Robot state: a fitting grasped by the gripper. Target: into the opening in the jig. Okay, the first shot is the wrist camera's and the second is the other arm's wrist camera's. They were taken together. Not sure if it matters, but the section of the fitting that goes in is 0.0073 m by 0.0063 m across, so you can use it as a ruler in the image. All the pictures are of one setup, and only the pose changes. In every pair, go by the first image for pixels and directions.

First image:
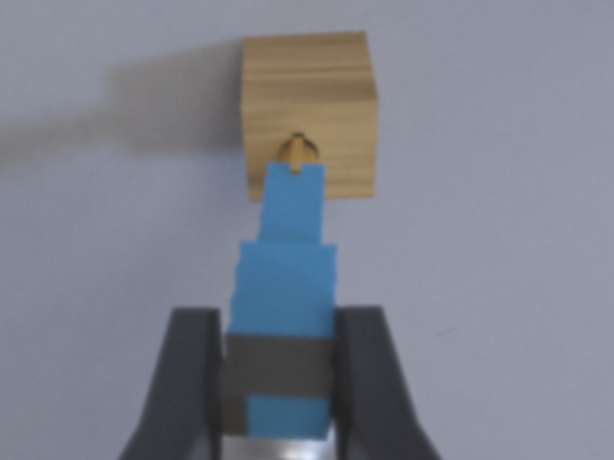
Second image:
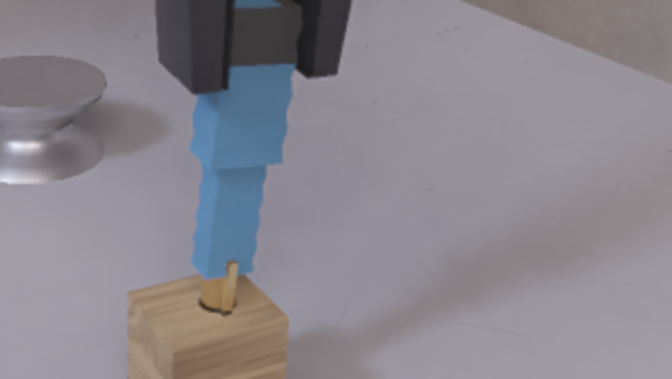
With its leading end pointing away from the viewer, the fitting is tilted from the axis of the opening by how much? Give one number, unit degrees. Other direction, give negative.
1
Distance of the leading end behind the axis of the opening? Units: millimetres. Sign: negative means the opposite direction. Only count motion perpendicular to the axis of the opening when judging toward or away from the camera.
0.1
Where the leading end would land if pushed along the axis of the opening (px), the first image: (297, 155)
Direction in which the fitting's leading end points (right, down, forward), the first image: [0.08, -0.67, 0.74]
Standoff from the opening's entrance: 0.4 mm

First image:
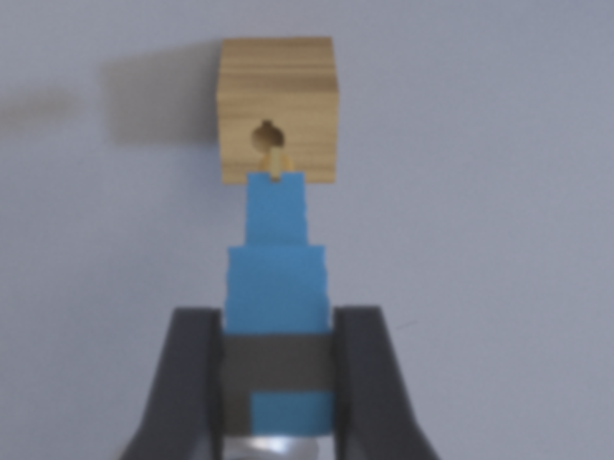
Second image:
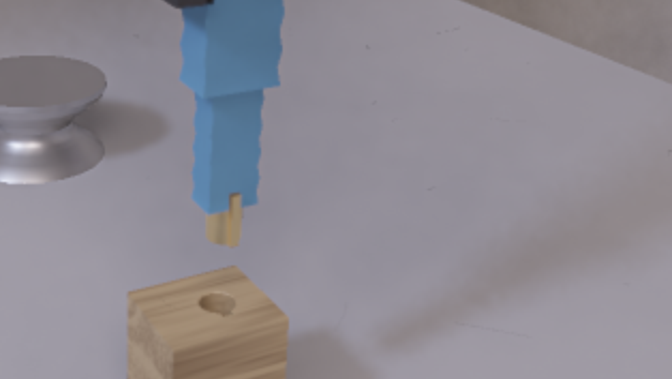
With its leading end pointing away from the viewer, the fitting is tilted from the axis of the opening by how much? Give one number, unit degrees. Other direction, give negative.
1
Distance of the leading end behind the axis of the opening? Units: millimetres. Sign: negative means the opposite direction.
-4.2
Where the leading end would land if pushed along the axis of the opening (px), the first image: (275, 121)
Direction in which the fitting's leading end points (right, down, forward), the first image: [0.01, -0.63, 0.78]
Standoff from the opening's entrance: 16.0 mm

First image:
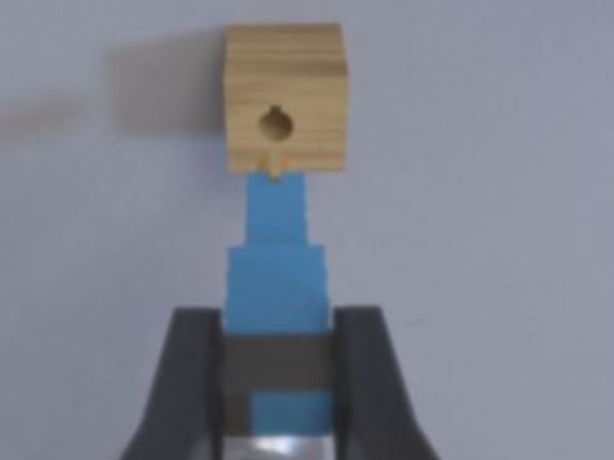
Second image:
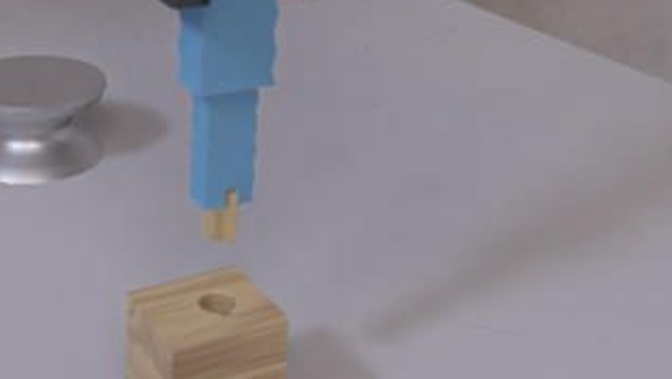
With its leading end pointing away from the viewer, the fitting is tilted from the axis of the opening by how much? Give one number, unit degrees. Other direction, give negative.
0
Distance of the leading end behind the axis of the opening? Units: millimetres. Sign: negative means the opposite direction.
0.0
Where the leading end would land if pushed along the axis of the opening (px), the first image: (275, 127)
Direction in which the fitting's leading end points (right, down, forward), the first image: [0.01, -0.63, 0.78]
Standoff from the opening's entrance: 14.2 mm

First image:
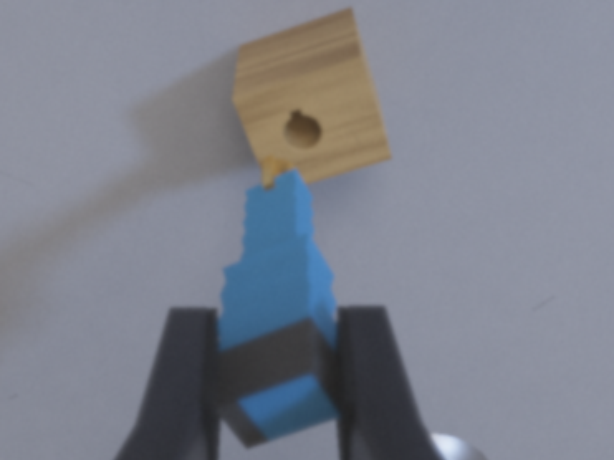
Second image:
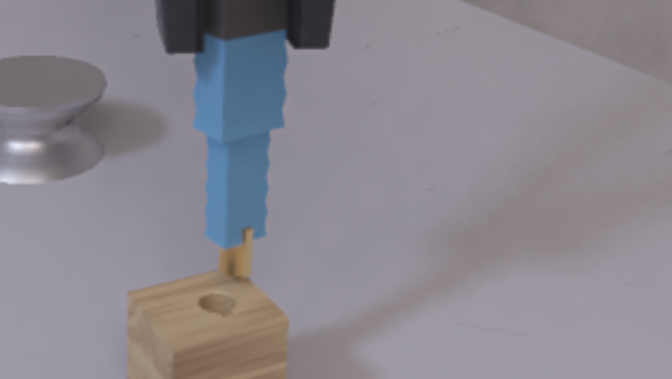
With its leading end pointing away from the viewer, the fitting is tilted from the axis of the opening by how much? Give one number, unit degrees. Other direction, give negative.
-1
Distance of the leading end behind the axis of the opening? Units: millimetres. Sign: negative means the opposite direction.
6.3
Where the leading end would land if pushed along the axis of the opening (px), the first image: (279, 165)
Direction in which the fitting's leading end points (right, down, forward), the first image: [0.02, -0.61, 0.79]
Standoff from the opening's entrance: 3.1 mm

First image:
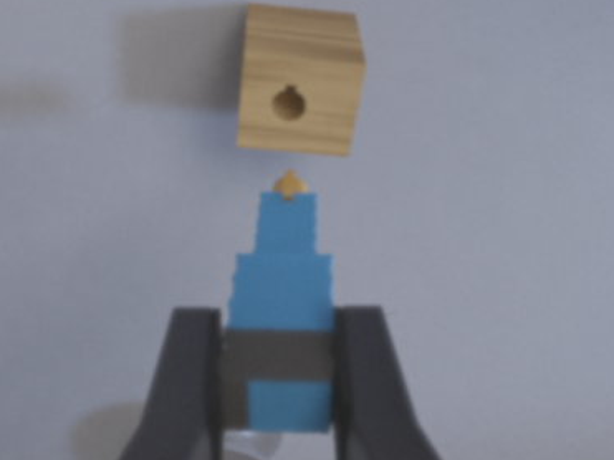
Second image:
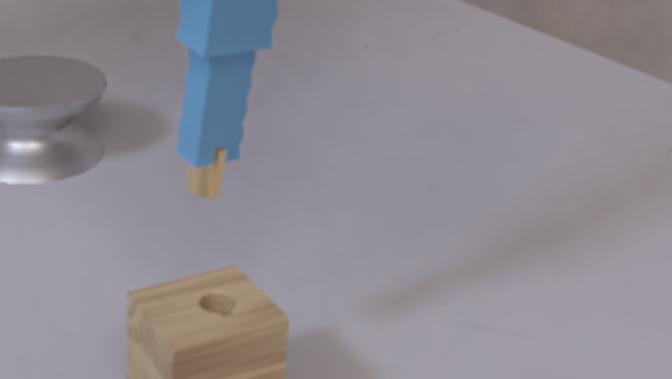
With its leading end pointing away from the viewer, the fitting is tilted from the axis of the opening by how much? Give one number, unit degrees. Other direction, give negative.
6
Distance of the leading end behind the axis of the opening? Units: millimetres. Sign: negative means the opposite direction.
6.0
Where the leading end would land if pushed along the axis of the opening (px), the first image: (287, 134)
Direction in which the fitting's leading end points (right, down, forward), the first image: [0.06, -0.54, 0.84]
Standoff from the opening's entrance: 20.4 mm

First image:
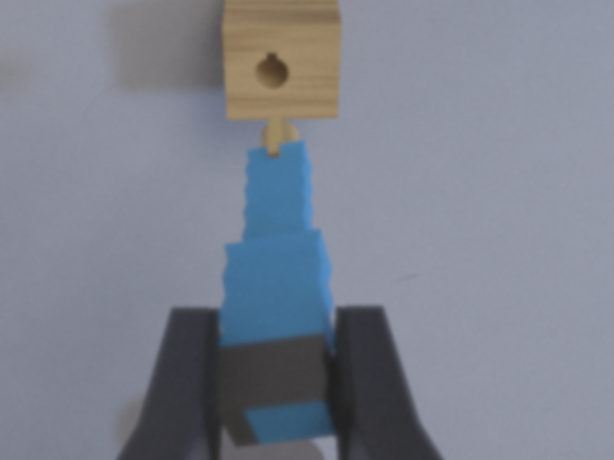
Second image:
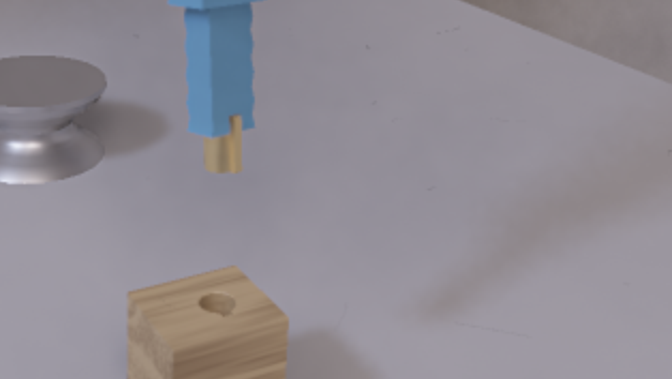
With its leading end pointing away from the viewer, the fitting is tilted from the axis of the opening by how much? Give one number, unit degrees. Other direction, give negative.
-9
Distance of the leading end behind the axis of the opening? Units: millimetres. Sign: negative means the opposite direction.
-2.5
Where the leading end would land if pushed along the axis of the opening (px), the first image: (278, 62)
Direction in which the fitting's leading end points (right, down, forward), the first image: [0.02, -0.74, 0.67]
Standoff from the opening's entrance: 28.2 mm
